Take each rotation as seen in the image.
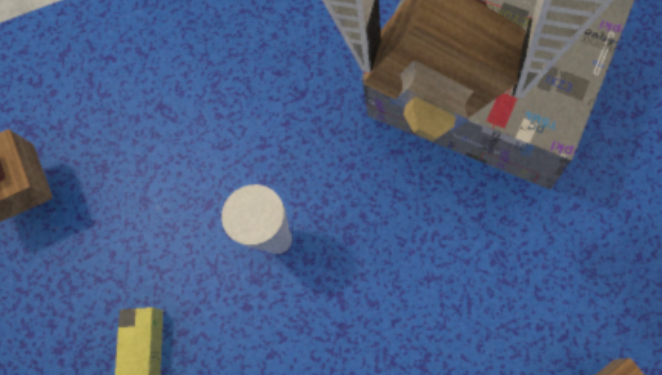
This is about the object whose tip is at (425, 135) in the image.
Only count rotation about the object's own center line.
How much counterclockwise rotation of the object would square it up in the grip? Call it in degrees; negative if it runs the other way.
29
